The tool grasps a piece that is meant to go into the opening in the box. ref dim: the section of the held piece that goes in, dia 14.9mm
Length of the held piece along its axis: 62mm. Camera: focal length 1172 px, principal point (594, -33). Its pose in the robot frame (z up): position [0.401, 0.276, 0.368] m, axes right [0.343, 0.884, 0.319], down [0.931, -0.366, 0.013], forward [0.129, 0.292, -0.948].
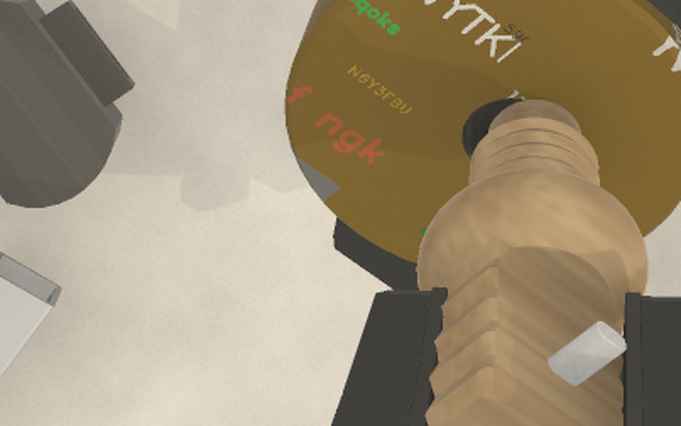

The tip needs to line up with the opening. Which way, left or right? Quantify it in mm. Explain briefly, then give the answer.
Tip at (534, 136), opening at (514, 139)
Gap along the axis ≈ 1.2 mm
Pushed straight in, it lands at (535, 131)
Its miss has a component of 19.7 px right
Scale that way ≈ 6.27 px/mm
Offset = 19.7 / 6.27 = 3.1 mm
=> left, 3.1 mm
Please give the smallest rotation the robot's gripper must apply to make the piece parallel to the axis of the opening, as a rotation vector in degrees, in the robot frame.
[4, 4, 0]
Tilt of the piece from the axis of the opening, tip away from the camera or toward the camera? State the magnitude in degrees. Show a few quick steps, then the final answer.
Tip at (534, 136)
50 mm back along its center line: (531, 380)
If it were straight, that would be at (510, 405)
The difference has a component of 24.7 px toward the camera
At about 5.34 px/mm, that's 24.7 / 5.34 = 4.6 mm
Its rear end leans asin(4.6 / 50) = 5° that way, so its tip points away from the camera
=> away, 5 degrees
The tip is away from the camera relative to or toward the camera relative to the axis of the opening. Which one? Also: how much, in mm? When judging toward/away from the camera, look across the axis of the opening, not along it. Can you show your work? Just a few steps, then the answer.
Tip at (534, 136), opening at (514, 139)
Gap along the axis ≈ 1.2 mm
Pushed straight in, it lands at (535, 131)
Its miss has a component of 10.1 px toward the camera
Scale that way ≈ 4.79 px/mm
Offset = 10.1 / 4.79 = 2.1 mm
=> toward, 2.1 mm
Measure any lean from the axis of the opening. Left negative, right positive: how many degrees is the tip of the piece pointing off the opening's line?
-3°
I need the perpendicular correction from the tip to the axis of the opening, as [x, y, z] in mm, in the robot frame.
[0.3, -3.2, -2.0]
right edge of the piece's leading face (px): (579, 139)
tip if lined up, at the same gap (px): (514, 144)
